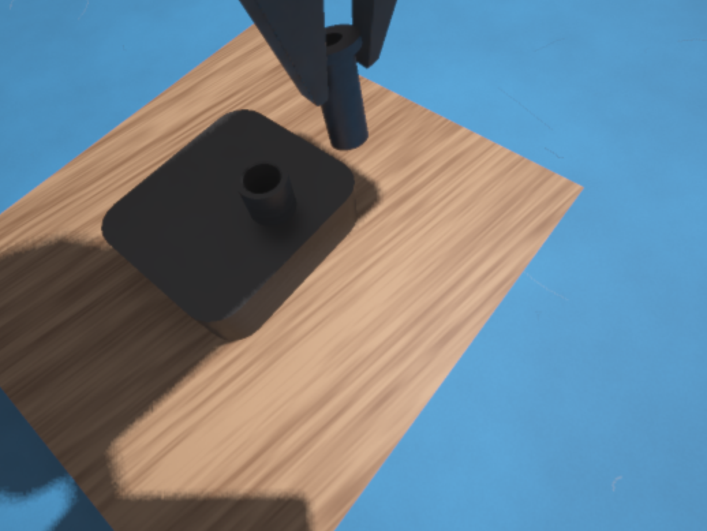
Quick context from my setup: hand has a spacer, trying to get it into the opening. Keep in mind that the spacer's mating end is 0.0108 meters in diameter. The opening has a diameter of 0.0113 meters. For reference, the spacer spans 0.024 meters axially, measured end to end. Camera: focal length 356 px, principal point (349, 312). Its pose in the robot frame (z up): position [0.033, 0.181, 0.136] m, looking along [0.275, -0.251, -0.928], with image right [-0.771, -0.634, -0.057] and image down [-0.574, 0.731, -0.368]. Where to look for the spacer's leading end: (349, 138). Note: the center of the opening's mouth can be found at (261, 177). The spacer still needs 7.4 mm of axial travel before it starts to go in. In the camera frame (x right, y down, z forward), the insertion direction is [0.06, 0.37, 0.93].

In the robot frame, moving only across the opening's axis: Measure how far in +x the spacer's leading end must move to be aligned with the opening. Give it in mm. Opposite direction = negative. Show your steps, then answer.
Move right ≈ -27.0 mm, along [-0.62, -0.79, 0.00]
Move away from the camera ≈ 0.4 mm, along [0.79, -0.62, 0.00]
x: -27.0 × -0.62 + 0.4 × 0.79 = 17.1 mm
Answer: 17.1

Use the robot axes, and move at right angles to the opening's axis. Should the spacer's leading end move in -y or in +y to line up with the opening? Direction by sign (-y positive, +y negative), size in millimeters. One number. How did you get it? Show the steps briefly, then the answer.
Move right ≈ -27.0 mm, along [-0.62, -0.79, 0.00]
Move away from the camera ≈ 0.4 mm, along [0.79, -0.62, 0.00]
y: -27.0 × -0.79 + 0.4 × -0.62 = 21.1 mm
Answer: -21.1

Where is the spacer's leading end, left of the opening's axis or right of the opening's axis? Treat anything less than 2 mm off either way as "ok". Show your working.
Bottom at (349, 138), opening at (261, 177)
Gap along the axis ≈ 7.4 mm
Pushed straight in, it lands at (350, 159)
Its miss has a component of 91.3 px right
Scale that way ≈ 3.39 px/mm
Offset = 91.3 / 3.39 = 26.9 mm
Answer: right

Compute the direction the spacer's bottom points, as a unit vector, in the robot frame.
[-0.22, 0.04, -0.97]

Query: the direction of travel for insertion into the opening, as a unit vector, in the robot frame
[0.00, 0.00, -1.00]

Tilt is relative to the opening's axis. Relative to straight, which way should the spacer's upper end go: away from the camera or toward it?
Its upper end should go toward the camera.

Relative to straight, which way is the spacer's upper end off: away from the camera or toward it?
Its upper end is off away from the camera.
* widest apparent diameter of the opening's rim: 38 px
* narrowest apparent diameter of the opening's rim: 29 px
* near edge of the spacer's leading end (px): (353, 149)
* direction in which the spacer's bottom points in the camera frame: [0.20, 0.52, 0.83]
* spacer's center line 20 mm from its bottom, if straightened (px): (344, 65)
